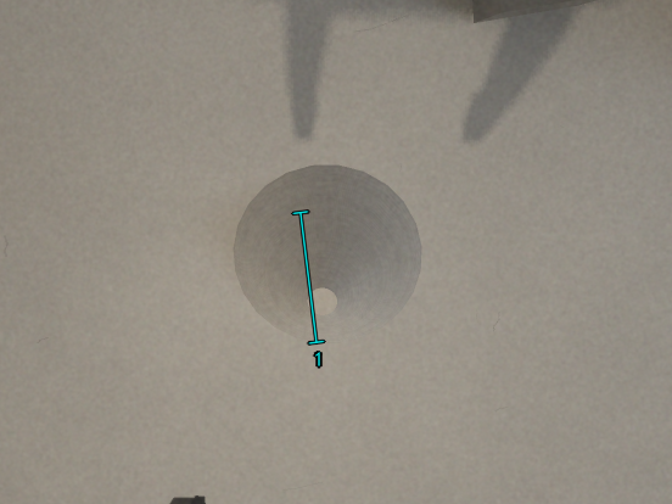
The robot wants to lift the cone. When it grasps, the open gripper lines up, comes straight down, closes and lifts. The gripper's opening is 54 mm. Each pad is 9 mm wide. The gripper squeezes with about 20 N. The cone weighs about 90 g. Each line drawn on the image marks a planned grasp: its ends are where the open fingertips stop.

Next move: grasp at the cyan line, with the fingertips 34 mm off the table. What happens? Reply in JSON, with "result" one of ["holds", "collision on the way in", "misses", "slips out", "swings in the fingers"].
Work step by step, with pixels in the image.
Open fingertips: [300, 212] and [316, 342]
Way in: clear.
The fingers overlap it by 13 mm from their tips.
They meet a corner or a slope.
That's too steep for friction to hold.
Answer: {"result": "slips out"}
